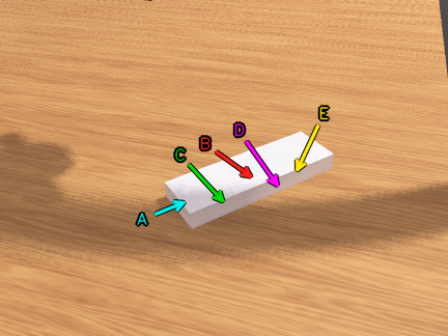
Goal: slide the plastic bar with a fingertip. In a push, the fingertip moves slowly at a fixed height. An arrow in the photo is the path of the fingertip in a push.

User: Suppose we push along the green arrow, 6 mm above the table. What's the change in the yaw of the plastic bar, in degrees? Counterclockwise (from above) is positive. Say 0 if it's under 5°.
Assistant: 31
